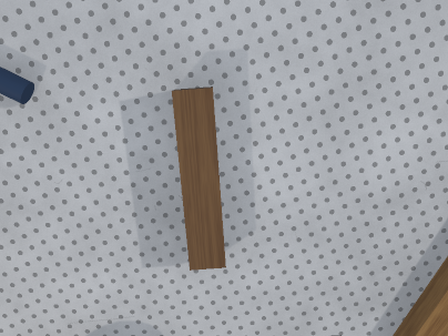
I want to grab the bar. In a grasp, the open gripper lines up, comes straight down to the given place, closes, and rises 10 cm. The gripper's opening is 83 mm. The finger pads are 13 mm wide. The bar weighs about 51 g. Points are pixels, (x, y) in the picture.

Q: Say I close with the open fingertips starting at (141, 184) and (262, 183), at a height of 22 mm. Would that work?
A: Yes.
